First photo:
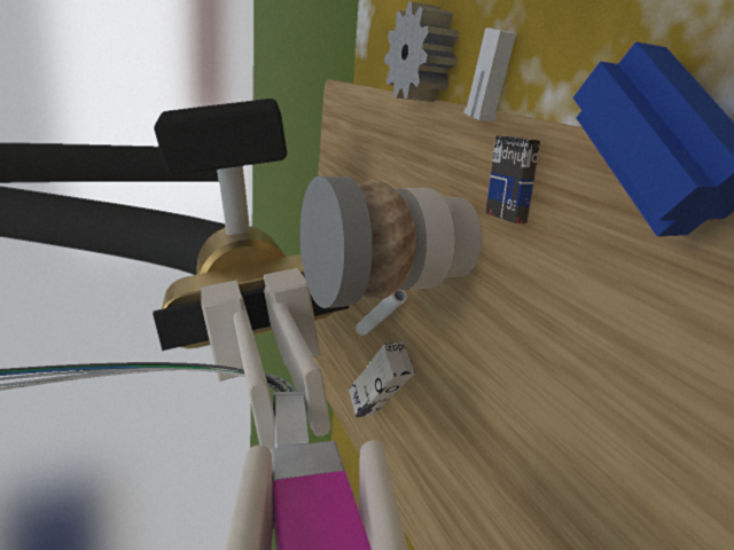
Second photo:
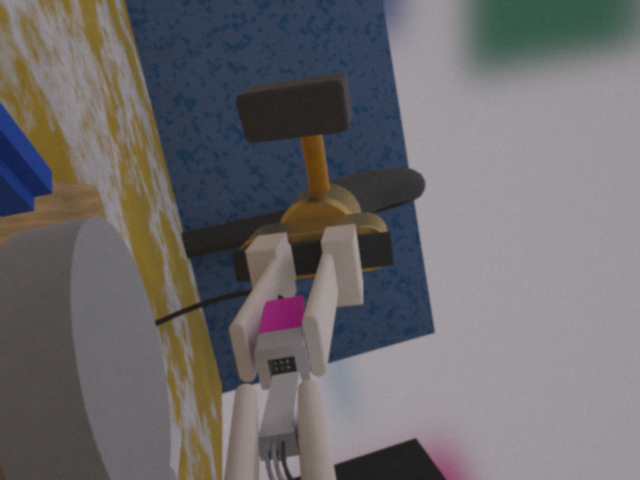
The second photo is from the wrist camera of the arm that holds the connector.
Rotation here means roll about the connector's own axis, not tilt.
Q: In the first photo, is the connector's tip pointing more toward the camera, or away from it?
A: Toward
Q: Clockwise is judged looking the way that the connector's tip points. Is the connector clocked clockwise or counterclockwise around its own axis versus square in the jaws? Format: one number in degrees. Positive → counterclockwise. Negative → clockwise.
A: 12
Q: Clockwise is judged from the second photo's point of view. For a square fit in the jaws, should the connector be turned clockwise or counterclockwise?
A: Clockwise
